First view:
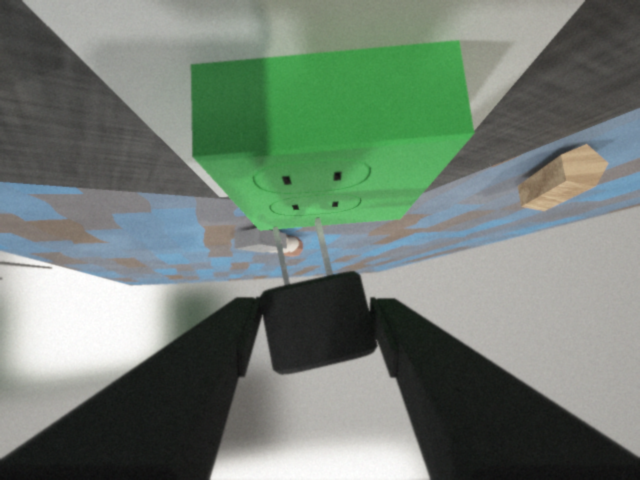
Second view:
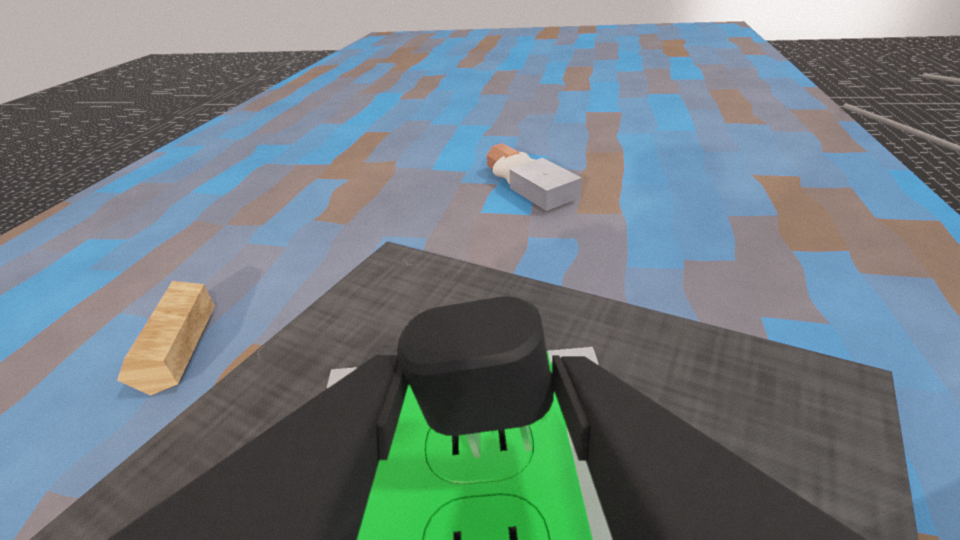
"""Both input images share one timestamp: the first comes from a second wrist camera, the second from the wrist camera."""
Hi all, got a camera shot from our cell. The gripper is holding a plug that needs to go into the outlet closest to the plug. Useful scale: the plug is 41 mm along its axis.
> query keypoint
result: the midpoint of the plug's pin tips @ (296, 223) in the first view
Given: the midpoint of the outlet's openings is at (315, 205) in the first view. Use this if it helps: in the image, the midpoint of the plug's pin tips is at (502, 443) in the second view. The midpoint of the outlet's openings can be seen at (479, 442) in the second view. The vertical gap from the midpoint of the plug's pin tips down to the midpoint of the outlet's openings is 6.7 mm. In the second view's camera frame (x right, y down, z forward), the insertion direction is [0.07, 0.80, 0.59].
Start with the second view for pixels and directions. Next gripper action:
Tilt the plug's rear end 8° to the right, pivoting on its tip. Twist it 3° anticlockwise, as seen from its rear end. Shift the plug 6.1 mm to the left and 5.7 mm away from the viewer. Then slide it straight in.

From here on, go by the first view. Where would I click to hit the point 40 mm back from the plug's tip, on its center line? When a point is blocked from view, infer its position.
(325, 359)

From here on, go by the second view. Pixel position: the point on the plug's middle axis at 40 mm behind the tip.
(467, 330)

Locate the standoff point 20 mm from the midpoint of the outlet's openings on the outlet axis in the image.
(473, 392)

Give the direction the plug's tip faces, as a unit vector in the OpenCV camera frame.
[0.21, 0.78, 0.60]

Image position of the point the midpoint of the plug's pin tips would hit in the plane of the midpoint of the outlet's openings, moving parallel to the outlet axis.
(503, 459)

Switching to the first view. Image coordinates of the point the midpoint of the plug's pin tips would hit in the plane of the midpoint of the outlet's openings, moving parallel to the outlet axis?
(295, 202)

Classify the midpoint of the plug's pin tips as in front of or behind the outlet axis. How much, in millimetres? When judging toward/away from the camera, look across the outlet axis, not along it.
In front, 5.5 mm

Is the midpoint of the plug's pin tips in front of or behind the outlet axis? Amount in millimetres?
In front, 5.5 mm
